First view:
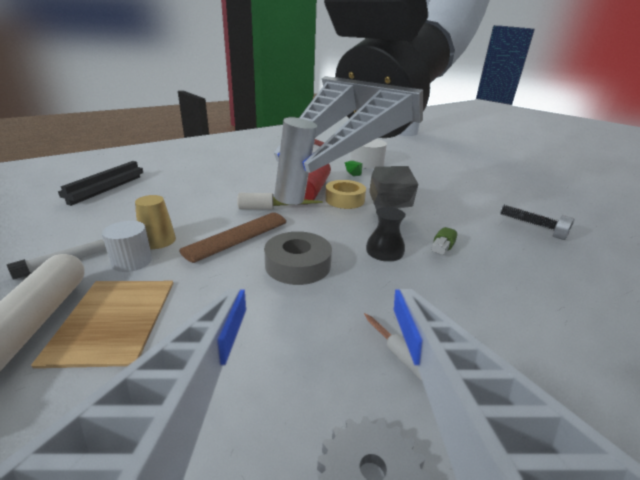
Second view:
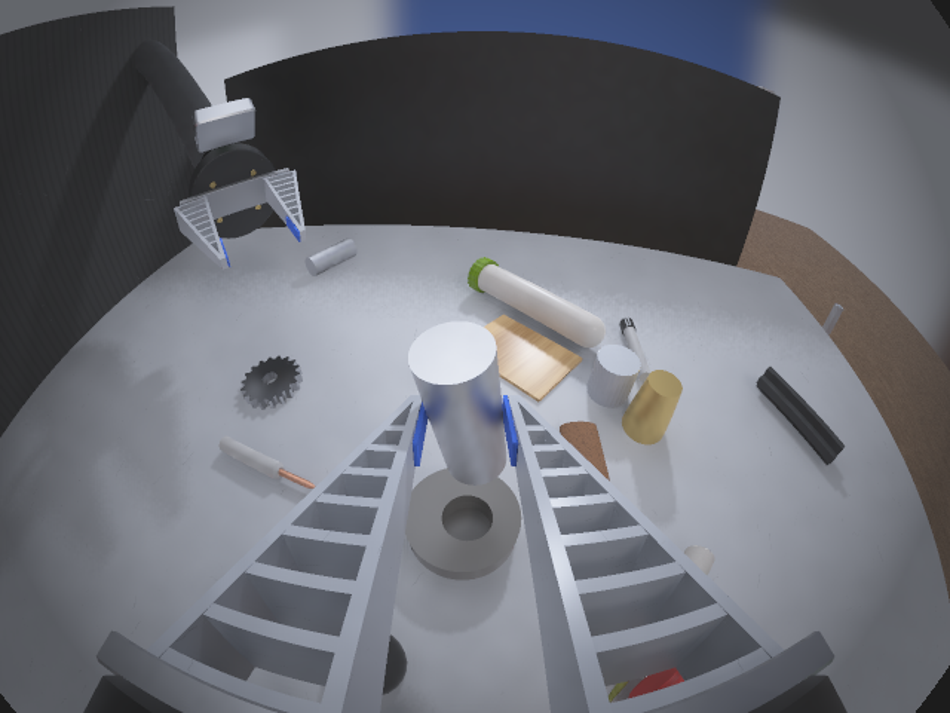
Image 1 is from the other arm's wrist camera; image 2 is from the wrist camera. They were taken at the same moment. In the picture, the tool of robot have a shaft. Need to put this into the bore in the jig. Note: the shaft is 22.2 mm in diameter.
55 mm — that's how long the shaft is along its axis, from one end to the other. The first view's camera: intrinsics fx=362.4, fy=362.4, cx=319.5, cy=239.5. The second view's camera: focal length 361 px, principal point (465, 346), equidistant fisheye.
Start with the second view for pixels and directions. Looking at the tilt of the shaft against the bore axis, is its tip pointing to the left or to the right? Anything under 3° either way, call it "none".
Right
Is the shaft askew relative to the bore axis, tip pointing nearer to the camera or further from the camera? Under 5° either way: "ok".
ok
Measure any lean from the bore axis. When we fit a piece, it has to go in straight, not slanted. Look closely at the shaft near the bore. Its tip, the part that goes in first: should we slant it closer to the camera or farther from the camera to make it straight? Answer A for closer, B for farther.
A
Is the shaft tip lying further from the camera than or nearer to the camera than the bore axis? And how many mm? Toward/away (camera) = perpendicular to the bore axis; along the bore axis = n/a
Further, 6 mm
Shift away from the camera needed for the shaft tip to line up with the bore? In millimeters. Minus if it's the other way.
-6
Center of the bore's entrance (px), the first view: (296, 246)
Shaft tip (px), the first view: (289, 197)
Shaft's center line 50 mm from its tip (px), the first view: (299, 130)
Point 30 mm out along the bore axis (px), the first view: (297, 212)
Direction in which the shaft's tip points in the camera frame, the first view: [-0.18, 0.83, 0.53]
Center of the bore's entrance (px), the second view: (467, 517)
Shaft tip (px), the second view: (476, 457)
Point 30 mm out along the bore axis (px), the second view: (467, 488)
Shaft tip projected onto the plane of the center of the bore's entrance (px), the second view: (474, 506)
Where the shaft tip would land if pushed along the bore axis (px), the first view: (289, 247)
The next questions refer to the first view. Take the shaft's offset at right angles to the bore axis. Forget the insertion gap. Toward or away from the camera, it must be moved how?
Away from the camera
